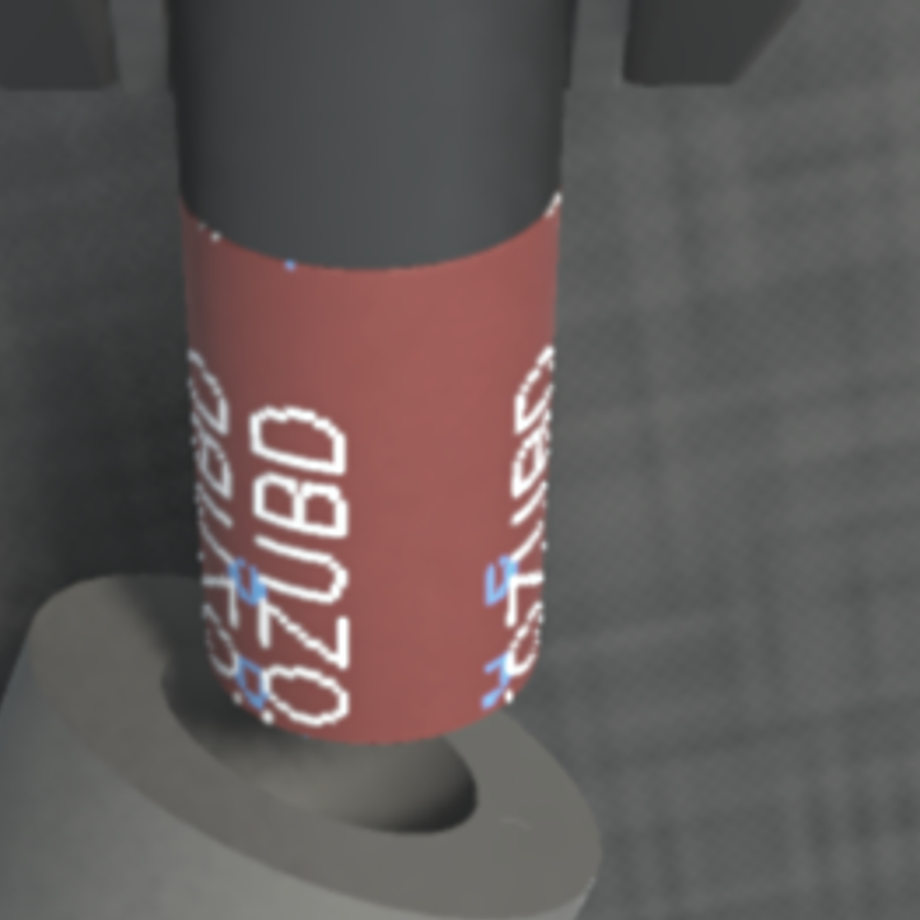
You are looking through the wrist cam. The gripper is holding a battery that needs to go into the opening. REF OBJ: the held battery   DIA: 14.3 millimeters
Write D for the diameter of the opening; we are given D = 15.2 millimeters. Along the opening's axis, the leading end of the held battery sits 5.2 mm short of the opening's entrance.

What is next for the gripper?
Tilt the battery's tail end 20° to the right and 18° away from the viewer, pivoting on its leading end. Shift the battery 0.7 mm away from the viewer. Then guide it straight in.
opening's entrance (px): x=321, y=735
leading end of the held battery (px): x=372, y=645
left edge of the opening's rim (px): x=165, y=664
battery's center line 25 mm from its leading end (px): x=369, y=98
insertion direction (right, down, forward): [-0.38, 0.81, 0.44]
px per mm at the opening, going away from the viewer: 9.3
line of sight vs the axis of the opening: 66°
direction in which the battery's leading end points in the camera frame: [0.01, 0.75, 0.66]
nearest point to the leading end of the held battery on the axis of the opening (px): x=366, y=636
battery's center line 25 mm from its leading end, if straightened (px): x=620, y=100
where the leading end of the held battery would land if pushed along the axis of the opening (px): x=327, y=744
